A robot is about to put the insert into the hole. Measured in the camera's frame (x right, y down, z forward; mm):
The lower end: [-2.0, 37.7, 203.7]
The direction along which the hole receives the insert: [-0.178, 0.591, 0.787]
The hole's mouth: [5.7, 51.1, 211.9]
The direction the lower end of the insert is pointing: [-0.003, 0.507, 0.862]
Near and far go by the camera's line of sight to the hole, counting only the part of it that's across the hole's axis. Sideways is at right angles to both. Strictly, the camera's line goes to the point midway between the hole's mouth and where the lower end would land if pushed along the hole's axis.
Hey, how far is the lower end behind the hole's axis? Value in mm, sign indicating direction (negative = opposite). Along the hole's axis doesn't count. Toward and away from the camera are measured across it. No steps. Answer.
1.7
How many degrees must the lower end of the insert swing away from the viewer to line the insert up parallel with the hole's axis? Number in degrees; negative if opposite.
-10
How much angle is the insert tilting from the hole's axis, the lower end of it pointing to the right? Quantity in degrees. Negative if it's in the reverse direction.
7
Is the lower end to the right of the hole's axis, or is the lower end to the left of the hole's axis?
Left
